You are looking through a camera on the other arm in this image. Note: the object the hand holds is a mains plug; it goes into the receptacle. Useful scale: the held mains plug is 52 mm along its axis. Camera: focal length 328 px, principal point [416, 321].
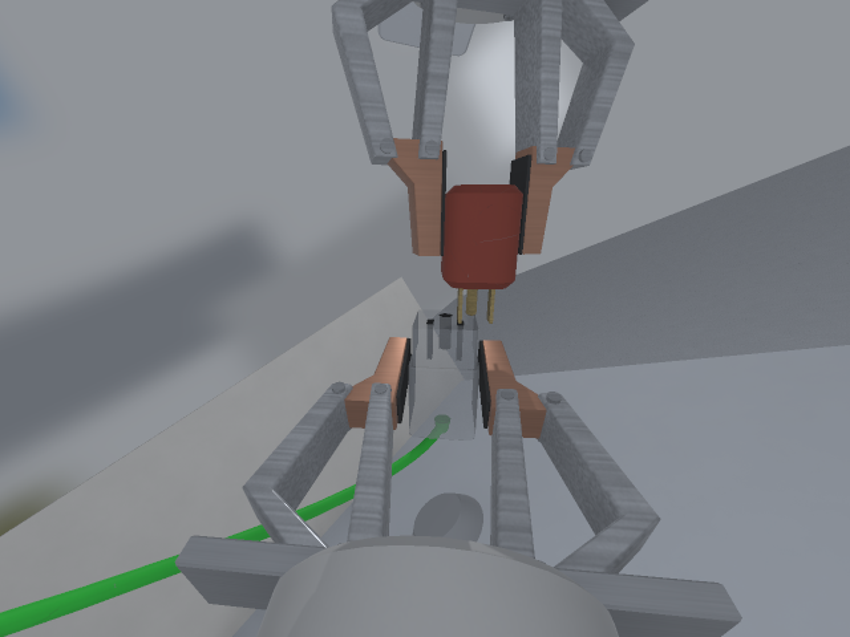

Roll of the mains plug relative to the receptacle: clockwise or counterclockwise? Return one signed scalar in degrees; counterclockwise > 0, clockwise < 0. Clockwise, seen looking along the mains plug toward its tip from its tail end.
4

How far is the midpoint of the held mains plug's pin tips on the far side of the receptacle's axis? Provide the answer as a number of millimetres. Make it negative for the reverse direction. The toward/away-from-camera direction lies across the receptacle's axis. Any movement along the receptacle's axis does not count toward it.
-0.1
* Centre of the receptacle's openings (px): [445, 318]
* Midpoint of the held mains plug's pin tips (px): [472, 318]
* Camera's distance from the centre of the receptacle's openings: 14.5 cm
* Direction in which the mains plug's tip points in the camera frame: [0.00, 0.96, 0.29]
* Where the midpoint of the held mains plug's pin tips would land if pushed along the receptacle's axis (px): [472, 320]
